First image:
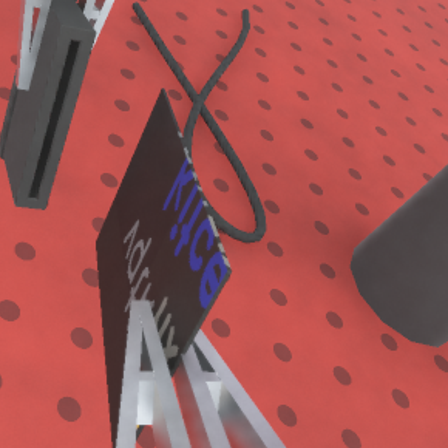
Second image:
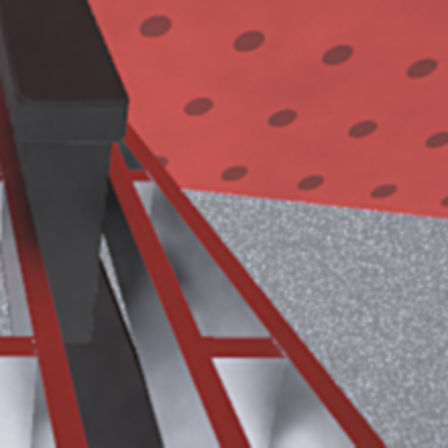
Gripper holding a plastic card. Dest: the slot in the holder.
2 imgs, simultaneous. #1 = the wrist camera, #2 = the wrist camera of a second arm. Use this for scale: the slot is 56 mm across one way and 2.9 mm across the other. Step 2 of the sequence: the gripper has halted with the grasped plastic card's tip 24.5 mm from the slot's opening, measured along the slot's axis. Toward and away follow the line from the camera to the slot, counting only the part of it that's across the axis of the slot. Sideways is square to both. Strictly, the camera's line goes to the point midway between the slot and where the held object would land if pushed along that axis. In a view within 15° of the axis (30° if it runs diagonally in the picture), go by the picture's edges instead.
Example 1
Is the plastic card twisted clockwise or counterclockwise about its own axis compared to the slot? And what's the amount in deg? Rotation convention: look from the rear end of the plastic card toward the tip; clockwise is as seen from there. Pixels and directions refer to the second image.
4° clockwise
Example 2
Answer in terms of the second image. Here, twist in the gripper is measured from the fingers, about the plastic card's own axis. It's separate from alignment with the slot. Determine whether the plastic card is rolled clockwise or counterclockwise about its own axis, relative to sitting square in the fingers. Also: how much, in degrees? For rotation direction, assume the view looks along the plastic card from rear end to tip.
18° clockwise
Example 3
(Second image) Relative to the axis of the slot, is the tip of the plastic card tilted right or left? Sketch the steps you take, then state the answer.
Tip at [118, 307]
20 mm back along its center line: [89, 383]
If it were straight, that would be at [108, 384]
The difference has a component of 19.4 px left
At about 5.35 px/mm, that's 19.4 / 5.35 = 3.6 mm
Its rear end leans asin(3.6 / 20) = 10° that way, so its tip points right
Final answer: right
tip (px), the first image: [127, 170]
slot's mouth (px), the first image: [53, 125]
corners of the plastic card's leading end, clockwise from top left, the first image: [159, 92], [162, 92], [99, 239], [96, 238]
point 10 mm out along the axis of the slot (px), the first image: [58, 139]
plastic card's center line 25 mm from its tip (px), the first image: [136, 213]
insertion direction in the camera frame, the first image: [-0.17, -0.54, 0.83]
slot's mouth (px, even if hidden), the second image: [24, 199]
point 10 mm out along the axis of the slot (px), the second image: [21, 244]
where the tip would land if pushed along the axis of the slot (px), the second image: [131, 201]
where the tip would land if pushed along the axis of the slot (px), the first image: [108, 132]
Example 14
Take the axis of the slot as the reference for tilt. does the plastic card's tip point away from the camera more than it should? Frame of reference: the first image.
yes
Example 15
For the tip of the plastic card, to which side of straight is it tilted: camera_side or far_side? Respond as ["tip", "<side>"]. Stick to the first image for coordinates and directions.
["tip", "far_side"]
